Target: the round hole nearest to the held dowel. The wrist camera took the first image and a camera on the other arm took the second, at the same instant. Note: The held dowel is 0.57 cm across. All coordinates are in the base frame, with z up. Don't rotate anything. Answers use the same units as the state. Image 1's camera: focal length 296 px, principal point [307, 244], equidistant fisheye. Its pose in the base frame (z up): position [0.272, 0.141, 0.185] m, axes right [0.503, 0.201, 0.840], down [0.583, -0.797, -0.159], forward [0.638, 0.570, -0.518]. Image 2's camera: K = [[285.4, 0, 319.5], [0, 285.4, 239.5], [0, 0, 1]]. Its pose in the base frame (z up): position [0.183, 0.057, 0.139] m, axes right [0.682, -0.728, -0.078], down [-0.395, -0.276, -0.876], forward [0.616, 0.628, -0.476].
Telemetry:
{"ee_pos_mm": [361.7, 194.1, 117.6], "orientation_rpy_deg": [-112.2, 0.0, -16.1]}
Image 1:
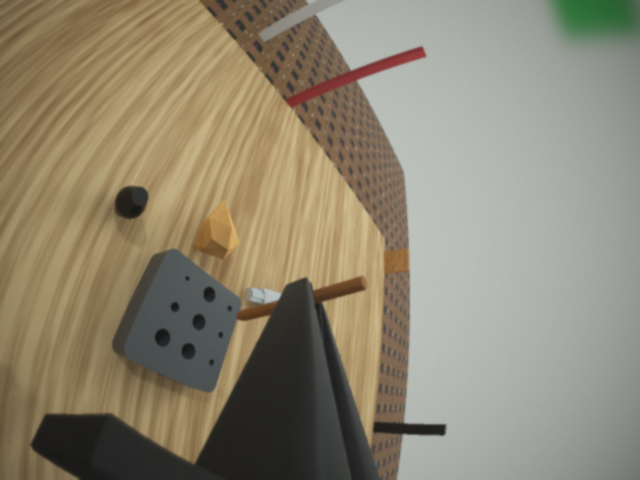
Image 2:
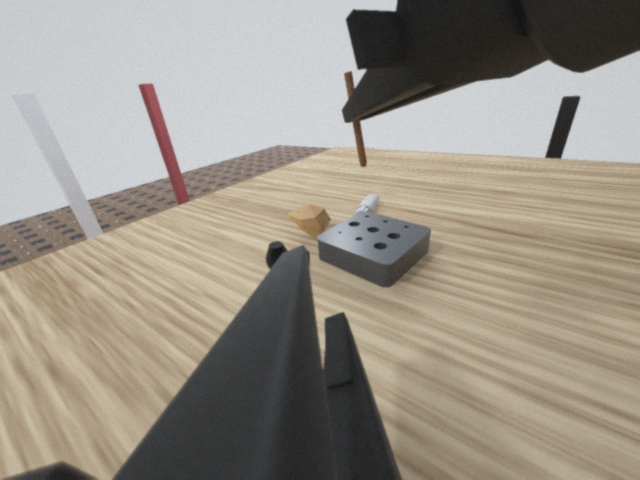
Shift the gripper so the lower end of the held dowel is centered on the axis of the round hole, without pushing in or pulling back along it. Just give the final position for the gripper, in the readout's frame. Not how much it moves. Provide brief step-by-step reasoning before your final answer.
Now at [361.7, 194.1, 117.6]
Move by [1.9, 7.0, 0.0]
x: 361.7 + 1.9 = 363.6
y: 194.1 + 7.0 = 201.1
z: 117.6 + 0.0 = 117.6
Final answer: [363.6, 201.1, 117.6]

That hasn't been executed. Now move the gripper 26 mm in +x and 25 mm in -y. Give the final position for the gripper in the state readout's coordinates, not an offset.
[387.7, 169.1, 117.6]
